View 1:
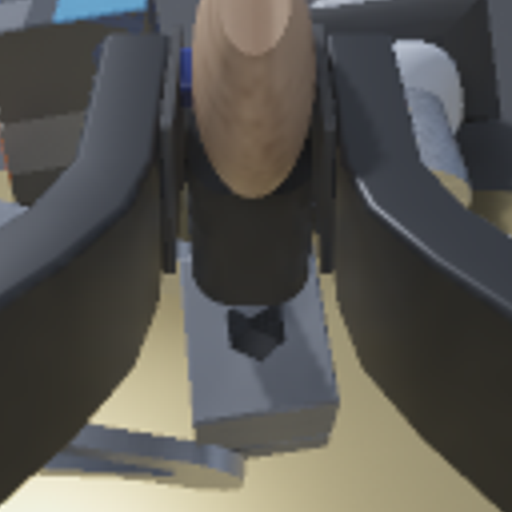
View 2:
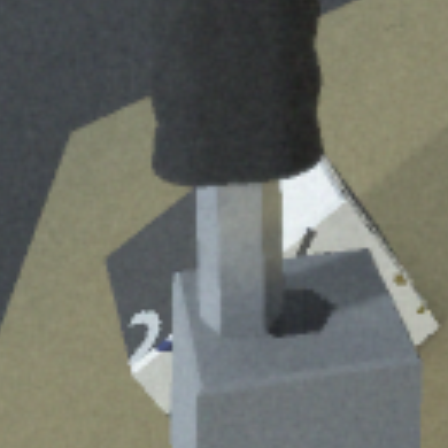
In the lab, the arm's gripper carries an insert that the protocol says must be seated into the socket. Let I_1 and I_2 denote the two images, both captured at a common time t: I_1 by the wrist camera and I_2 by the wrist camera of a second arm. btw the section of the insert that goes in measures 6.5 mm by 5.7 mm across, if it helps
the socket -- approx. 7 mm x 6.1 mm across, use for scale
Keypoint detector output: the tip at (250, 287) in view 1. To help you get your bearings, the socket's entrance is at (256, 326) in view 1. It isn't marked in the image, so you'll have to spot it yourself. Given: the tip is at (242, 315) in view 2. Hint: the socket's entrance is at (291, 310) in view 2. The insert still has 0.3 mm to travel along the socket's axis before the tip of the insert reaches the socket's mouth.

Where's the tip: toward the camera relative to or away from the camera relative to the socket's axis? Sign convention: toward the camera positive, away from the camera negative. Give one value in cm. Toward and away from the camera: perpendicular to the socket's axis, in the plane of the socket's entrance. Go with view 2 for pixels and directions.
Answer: +0.09

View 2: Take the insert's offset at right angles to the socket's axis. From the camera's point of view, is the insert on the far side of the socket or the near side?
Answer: The near side

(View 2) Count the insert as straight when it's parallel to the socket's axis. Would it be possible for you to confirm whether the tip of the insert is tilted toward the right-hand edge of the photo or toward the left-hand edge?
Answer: It is tilted toward the right-hand edge.

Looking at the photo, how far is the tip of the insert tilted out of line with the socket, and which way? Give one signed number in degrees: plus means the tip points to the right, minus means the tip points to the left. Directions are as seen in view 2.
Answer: 2°

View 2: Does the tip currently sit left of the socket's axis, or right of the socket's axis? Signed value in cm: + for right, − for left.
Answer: -0.38

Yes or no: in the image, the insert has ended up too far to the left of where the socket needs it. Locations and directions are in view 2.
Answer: Yes

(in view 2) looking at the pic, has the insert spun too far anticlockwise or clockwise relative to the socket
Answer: clockwise

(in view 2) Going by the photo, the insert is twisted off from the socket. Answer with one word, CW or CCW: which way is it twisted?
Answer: CW

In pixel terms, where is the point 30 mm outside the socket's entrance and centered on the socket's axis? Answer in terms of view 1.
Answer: (259, 230)

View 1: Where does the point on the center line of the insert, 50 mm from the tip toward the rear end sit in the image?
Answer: (253, 61)

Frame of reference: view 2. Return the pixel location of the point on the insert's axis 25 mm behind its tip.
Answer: (234, 2)

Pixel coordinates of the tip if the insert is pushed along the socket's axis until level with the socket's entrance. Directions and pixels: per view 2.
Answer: (242, 318)

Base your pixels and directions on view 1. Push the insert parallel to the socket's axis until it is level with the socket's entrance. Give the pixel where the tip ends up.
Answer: (250, 288)
